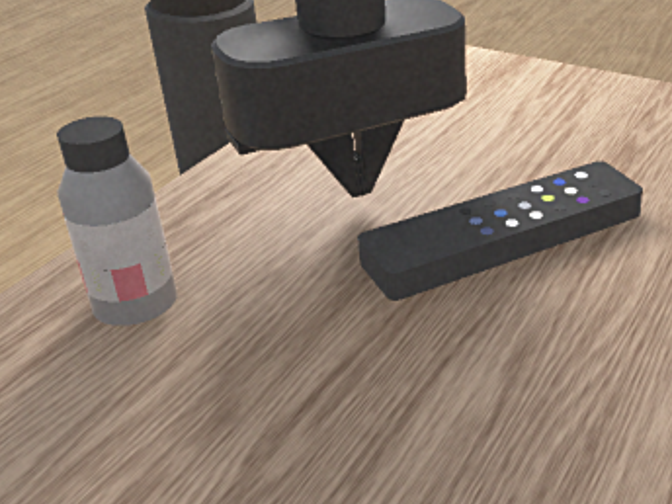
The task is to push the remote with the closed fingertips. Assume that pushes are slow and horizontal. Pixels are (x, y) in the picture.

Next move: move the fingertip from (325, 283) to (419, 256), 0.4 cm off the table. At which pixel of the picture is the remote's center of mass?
(506, 224)

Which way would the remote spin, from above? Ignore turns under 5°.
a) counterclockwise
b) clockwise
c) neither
c
